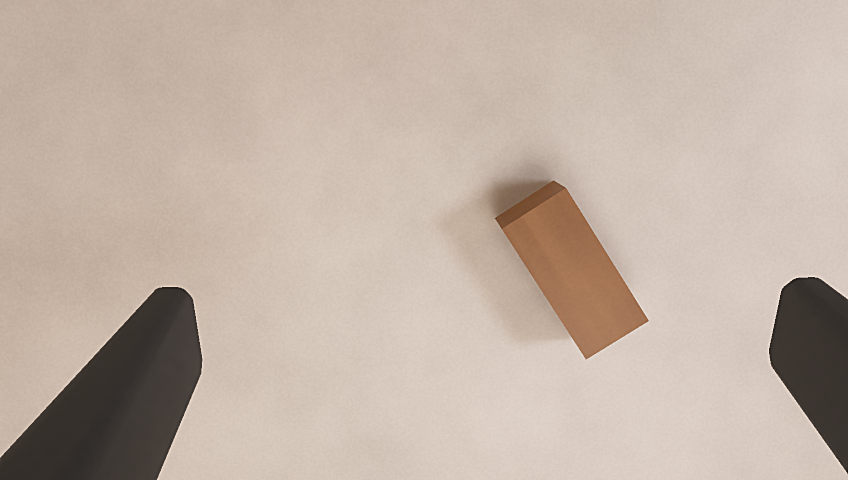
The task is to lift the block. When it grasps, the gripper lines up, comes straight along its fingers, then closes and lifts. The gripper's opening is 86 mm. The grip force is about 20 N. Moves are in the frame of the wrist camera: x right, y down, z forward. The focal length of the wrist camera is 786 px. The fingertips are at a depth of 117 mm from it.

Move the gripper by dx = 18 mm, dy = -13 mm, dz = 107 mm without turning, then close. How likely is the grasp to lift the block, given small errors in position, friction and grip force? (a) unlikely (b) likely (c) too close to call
b

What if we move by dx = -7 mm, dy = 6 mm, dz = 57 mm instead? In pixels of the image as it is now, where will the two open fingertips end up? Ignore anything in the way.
(241, 329) and (630, 322)
